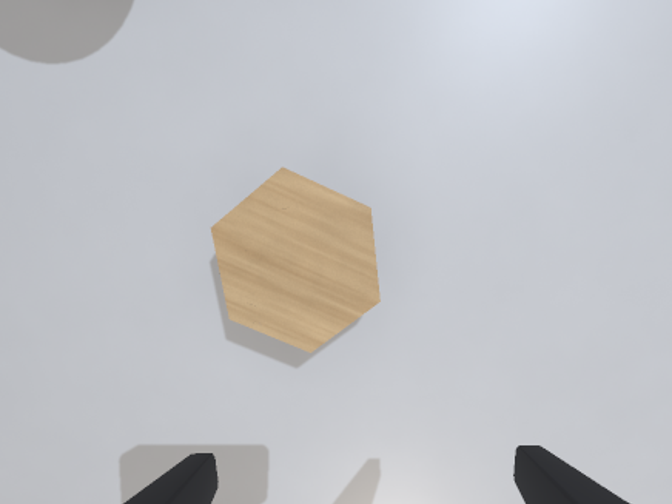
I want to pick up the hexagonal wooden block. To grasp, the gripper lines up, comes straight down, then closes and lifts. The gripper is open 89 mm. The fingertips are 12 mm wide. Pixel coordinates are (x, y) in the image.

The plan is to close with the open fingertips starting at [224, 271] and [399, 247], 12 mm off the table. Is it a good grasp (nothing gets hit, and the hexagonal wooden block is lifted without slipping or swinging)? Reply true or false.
true
